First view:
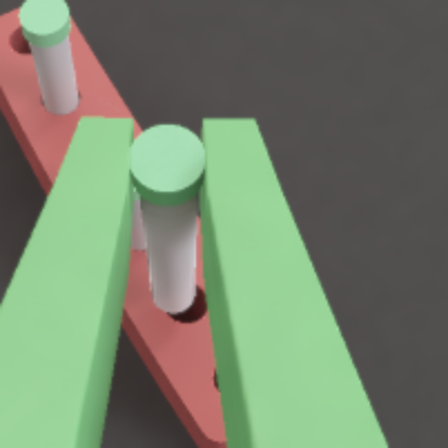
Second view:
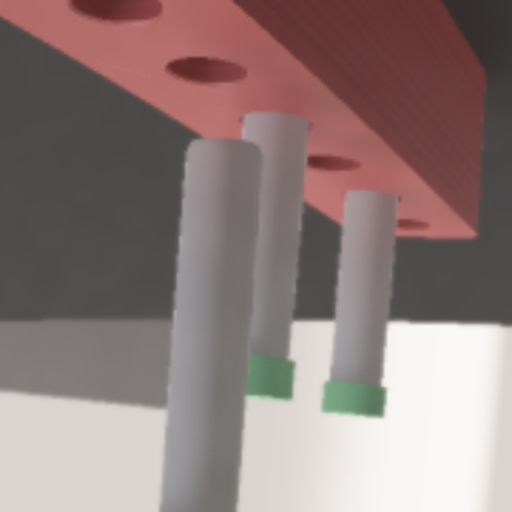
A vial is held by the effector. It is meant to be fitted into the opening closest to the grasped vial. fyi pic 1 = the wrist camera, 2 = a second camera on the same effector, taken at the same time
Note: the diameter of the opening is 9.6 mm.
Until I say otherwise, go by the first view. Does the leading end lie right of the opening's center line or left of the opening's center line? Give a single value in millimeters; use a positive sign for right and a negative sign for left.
-3.0
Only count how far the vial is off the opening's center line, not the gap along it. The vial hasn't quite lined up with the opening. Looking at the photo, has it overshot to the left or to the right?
It has overshot to the left.
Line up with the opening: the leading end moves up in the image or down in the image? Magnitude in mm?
up, 0.4 mm
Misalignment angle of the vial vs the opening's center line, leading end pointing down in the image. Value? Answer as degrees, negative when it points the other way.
+2
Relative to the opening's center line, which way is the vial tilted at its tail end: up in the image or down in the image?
up
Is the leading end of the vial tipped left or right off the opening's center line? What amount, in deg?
right, 1°
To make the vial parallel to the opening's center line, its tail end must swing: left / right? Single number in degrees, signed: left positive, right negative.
-1
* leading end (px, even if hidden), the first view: [173, 294]
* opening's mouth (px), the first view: [186, 303]
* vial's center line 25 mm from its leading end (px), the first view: [171, 256]
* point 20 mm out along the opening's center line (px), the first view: [188, 278]
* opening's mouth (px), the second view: [207, 72]
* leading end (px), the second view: [225, 146]
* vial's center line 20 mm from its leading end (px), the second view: [213, 314]
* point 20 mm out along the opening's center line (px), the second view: [191, 233]
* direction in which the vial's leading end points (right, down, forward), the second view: [0.07, -0.99, -0.08]
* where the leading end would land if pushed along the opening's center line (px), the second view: [232, 73]
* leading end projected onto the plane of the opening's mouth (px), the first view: [172, 304]
